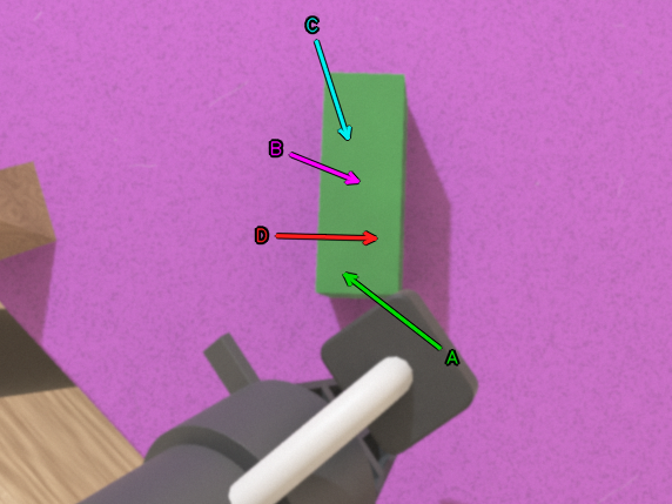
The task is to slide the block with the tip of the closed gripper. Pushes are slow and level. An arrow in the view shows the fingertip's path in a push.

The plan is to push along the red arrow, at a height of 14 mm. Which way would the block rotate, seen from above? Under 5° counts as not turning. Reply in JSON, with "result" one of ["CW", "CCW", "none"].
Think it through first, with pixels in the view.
The push goes from (277, 235) to (374, 238).
In the view, it goes mostly right.
The center of mass is at (365, 190). Projected to the push's height, it's at (367, 195).
The push's line passes below the center of mass.
Pushing right, below the center of mass, turns it counterclockwise.
Answer: {"result": "CCW"}
